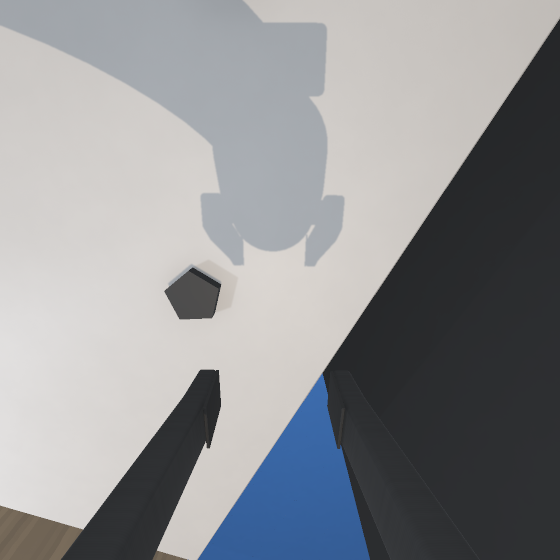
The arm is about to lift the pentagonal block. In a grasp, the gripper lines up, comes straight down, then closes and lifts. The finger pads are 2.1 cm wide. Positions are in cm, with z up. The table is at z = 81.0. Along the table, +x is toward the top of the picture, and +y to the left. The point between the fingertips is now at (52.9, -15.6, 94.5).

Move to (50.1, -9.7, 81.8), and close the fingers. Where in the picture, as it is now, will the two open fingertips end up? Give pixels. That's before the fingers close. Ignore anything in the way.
(189, 320) and (243, 320)

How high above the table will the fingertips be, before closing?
0.8 cm

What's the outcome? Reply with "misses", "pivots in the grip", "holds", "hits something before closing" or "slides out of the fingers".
hits something before closing

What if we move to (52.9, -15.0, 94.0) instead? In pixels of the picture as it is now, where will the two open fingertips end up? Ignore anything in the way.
(210, 380) and (314, 381)

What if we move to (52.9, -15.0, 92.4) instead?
(218, 360) and (311, 361)
